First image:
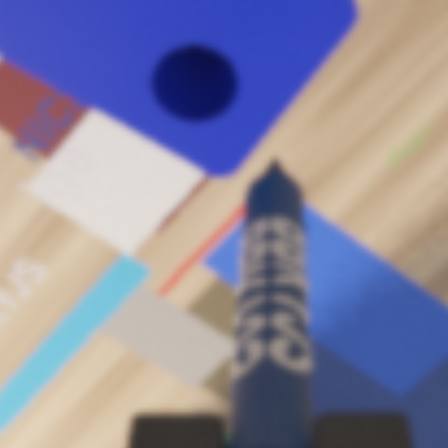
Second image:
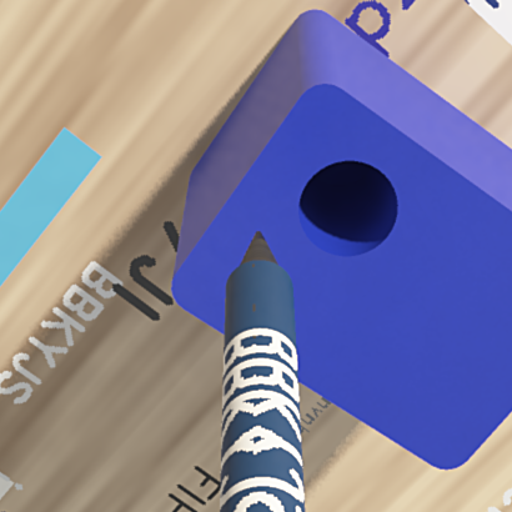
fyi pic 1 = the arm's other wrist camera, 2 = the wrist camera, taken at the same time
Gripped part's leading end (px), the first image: (275, 158)
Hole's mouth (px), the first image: (194, 84)
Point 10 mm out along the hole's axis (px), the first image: (191, 112)
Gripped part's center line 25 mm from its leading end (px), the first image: (273, 231)
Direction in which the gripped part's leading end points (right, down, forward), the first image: [0.01, -0.51, 0.86]
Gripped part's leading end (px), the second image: (258, 233)
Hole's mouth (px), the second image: (348, 209)
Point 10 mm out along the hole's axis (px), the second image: (351, 233)
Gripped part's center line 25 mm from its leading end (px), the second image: (259, 336)
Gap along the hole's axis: 19 mm
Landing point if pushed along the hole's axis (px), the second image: (259, 187)
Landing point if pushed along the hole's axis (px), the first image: (274, 101)

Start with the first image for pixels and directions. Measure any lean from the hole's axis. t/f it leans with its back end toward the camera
true

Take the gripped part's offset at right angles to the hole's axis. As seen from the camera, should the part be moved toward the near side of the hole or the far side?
near

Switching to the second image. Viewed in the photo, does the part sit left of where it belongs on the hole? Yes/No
Yes

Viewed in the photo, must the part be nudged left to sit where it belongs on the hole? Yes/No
No

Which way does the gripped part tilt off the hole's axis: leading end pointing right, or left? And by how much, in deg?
0°

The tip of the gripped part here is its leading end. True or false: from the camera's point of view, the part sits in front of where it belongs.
True

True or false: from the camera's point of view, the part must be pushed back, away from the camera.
True
